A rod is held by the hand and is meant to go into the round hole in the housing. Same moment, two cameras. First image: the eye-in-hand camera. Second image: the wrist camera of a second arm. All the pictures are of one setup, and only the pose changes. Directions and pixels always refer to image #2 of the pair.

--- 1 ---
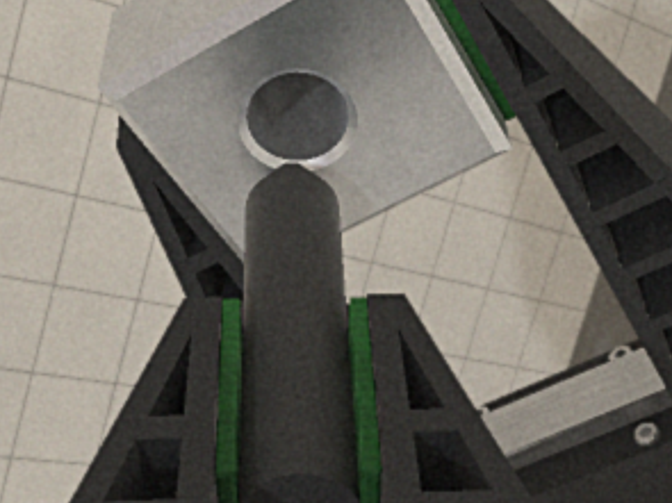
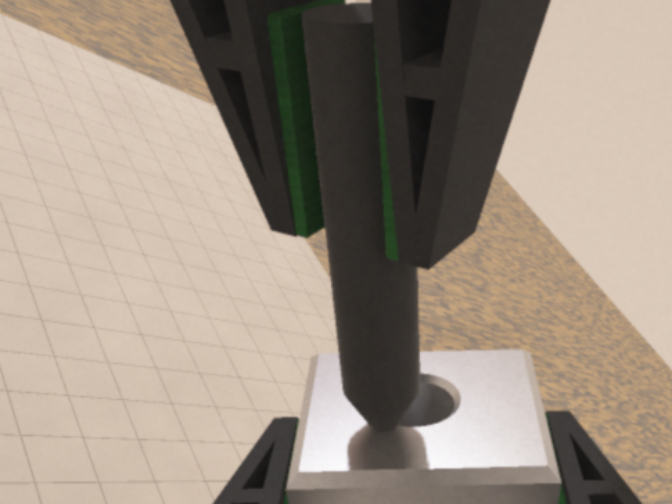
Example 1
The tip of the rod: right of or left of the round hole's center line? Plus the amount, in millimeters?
Left, 6 mm

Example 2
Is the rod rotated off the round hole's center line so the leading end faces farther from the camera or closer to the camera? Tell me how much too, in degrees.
0°

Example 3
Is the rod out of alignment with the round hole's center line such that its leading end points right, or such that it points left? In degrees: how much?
0°

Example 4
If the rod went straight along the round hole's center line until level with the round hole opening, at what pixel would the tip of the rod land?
(384, 423)

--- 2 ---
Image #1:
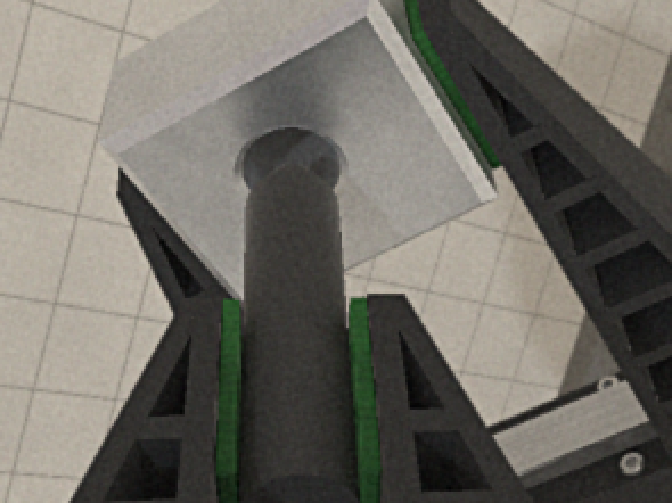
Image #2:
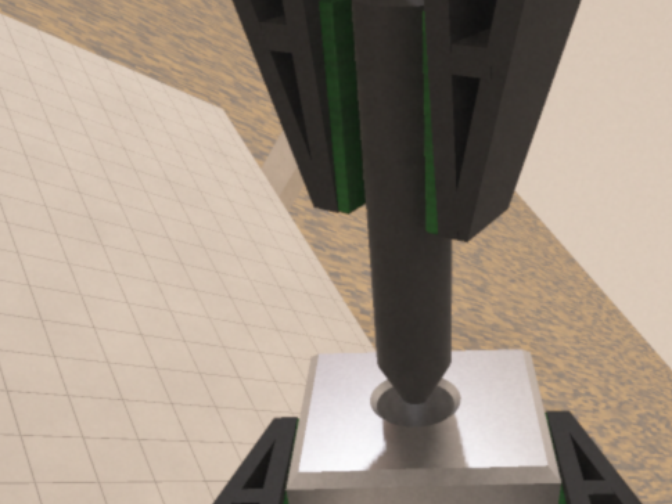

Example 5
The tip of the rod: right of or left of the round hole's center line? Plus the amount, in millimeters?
0 mm

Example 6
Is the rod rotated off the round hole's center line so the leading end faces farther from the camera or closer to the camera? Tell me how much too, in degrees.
0°

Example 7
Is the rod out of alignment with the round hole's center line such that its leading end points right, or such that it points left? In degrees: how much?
0°

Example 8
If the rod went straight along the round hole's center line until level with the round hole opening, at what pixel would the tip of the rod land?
(415, 398)

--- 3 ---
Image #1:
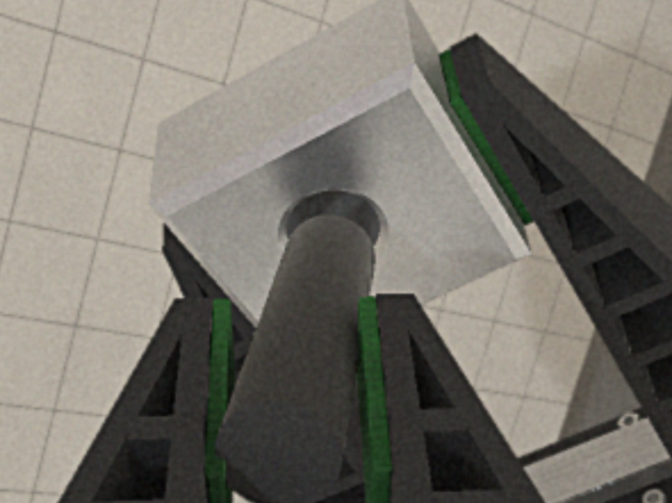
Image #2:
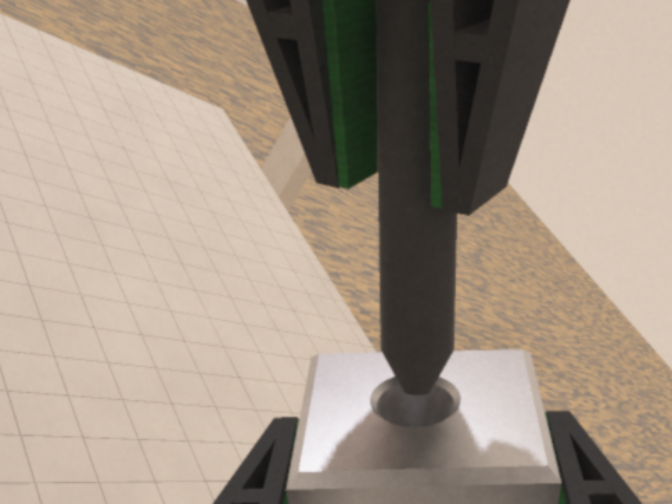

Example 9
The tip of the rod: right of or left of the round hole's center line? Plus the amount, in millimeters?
0 mm

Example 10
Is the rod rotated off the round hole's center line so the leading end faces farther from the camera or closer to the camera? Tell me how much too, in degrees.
Closer, 18°

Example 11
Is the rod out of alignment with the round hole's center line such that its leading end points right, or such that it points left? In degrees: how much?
Left, 2°

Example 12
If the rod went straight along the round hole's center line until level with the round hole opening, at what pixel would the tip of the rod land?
(417, 398)

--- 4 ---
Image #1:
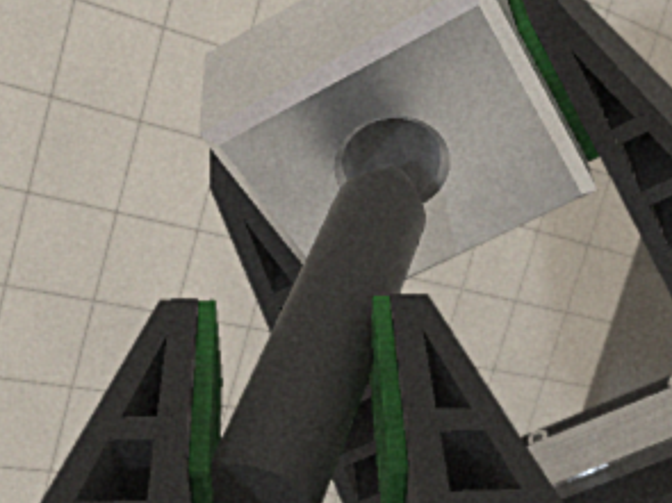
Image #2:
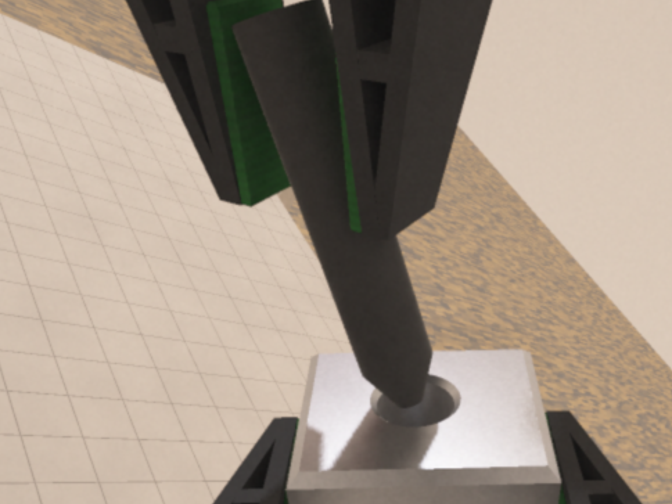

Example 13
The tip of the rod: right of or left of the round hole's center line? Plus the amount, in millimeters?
Left, 1 mm

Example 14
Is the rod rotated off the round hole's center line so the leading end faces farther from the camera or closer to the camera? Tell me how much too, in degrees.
Closer, 9°

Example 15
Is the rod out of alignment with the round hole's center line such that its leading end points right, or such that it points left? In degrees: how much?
Right, 15°

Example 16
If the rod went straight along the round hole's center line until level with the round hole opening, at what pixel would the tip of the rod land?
(410, 404)

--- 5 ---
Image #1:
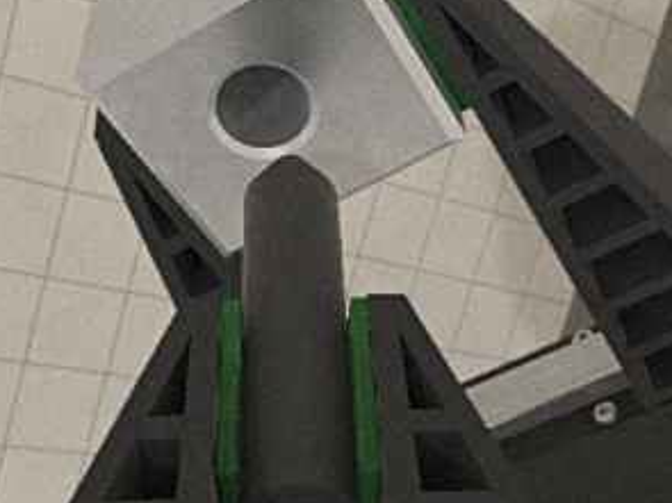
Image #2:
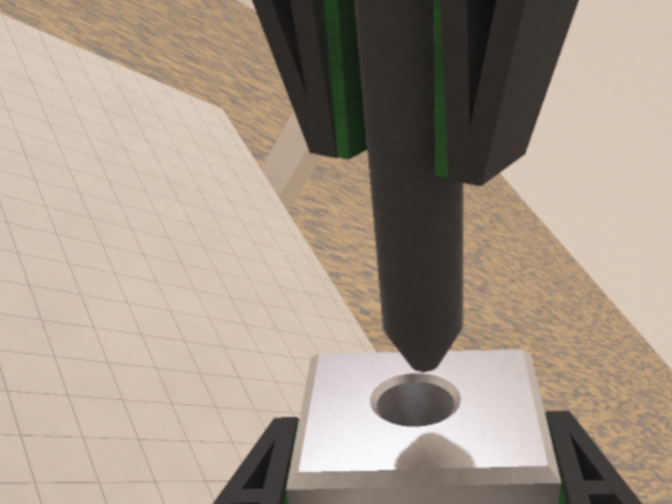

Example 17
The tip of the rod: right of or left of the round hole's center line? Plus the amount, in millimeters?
Right, 2 mm

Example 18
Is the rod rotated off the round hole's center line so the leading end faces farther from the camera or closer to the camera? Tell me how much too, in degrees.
Farther, 2°

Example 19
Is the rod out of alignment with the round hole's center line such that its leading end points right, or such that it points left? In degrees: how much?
Right, 1°

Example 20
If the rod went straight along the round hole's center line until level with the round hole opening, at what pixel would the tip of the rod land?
(425, 413)

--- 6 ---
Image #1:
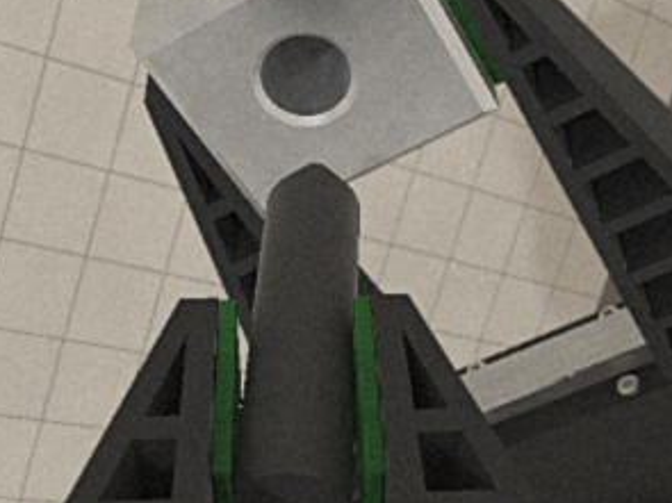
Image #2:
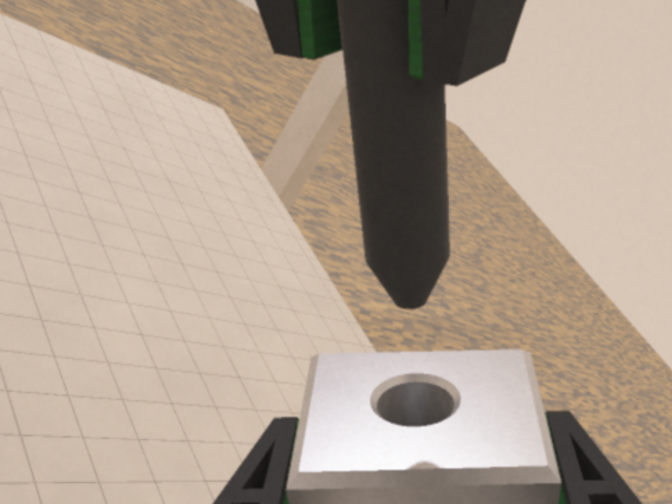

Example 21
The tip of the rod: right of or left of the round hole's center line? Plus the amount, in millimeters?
0 mm

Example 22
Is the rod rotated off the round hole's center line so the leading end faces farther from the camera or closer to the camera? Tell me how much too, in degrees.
Closer, 1°

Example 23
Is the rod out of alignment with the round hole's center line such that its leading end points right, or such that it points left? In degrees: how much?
Right, 2°

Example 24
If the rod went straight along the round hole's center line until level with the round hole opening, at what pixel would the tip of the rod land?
(414, 410)
